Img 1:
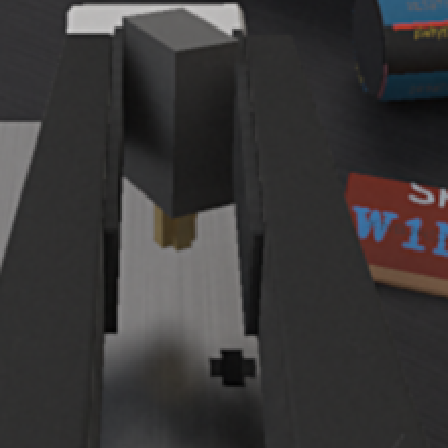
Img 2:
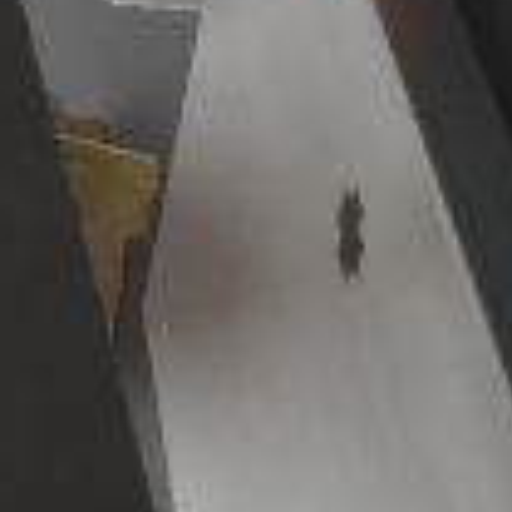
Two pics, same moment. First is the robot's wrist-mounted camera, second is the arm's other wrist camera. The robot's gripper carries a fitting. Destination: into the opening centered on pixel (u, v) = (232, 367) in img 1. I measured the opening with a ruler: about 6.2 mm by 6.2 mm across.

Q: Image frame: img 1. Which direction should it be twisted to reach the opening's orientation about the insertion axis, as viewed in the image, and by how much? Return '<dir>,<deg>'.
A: clockwise,28.6
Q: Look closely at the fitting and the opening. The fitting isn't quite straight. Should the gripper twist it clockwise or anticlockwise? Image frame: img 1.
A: clockwise
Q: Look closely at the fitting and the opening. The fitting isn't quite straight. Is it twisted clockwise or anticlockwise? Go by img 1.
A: anticlockwise
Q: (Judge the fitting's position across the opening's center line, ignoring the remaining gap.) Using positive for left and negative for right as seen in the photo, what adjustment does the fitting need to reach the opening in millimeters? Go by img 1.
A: -8.4 mm
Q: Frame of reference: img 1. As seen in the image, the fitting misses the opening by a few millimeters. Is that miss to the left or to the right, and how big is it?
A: To the left, 8.4 mm
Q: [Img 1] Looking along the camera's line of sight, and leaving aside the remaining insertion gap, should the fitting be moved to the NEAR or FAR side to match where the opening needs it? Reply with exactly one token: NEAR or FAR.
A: NEAR
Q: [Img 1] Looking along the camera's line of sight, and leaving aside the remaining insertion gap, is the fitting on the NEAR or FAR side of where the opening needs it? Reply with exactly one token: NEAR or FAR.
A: FAR
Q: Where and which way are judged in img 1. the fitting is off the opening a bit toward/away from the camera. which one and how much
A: away, 11.4 mm
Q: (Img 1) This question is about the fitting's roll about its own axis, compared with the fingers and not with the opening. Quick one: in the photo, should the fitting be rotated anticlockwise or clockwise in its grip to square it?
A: It should be rotated clockwise in its grip.
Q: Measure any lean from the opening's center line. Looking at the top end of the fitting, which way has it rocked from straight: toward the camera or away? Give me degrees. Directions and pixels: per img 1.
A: Away from the camera, 14.9°
